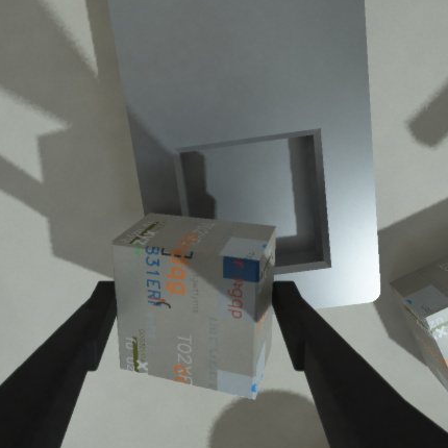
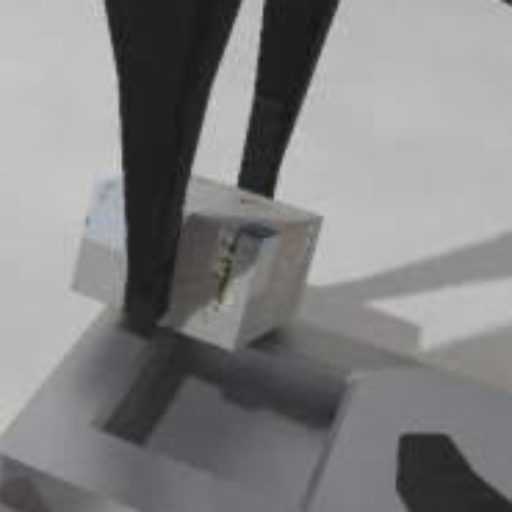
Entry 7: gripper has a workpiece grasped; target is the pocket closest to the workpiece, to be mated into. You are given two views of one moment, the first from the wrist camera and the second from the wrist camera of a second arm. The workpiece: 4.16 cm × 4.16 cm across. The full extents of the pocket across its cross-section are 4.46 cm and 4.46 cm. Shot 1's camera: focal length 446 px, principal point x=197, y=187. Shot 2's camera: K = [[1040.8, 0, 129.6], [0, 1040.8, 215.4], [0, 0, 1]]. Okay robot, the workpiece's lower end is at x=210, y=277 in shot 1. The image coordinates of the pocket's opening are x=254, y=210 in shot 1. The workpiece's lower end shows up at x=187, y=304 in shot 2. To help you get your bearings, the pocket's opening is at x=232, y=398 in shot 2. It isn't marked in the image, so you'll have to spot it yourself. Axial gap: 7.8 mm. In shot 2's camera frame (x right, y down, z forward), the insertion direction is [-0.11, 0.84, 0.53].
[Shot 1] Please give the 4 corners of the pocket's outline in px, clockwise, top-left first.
x=179, y=153, x=314, y=135, x=325, y=263, x=197, y=279
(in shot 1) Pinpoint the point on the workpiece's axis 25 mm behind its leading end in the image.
x=184, y=317
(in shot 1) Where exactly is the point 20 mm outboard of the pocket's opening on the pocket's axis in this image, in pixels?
x=262, y=228
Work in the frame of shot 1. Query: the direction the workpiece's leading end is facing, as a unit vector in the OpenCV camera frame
[0.32, -0.26, 0.91]
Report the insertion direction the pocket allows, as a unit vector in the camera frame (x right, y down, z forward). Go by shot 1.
[0.00, -0.22, 0.98]
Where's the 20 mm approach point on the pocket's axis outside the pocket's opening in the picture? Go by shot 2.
x=247, y=329
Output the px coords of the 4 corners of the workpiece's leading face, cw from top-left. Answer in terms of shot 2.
x=74, y=290, x=152, y=264, x=292, y=317, x=230, y=353
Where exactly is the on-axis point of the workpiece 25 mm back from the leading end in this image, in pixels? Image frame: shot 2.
x=212, y=205
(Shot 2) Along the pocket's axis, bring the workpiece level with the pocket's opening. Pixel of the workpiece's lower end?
x=182, y=329
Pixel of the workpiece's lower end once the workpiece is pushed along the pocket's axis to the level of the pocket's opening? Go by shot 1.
x=210, y=268
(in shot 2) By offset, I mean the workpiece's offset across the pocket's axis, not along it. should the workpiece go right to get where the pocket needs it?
yes
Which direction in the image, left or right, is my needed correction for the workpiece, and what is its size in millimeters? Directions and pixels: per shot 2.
Right, 14.3 mm
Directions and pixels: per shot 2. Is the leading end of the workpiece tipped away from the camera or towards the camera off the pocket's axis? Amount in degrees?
towards, 19°
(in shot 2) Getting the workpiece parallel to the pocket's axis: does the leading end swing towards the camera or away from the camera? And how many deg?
away, 19°
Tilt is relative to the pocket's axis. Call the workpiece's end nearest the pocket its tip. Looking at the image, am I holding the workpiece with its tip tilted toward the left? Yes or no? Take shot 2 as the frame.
Yes
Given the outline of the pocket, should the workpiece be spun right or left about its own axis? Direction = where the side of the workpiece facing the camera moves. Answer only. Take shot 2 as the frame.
right
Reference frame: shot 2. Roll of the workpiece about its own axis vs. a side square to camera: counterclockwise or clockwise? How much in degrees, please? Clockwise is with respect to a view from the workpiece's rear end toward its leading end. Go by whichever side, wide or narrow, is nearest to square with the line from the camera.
clockwise, 21°
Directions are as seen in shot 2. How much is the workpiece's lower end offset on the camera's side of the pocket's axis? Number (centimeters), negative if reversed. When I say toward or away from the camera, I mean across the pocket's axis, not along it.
-2.13
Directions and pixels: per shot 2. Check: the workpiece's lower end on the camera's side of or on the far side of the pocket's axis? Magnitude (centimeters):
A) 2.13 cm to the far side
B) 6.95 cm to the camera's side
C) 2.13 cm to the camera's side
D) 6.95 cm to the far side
A
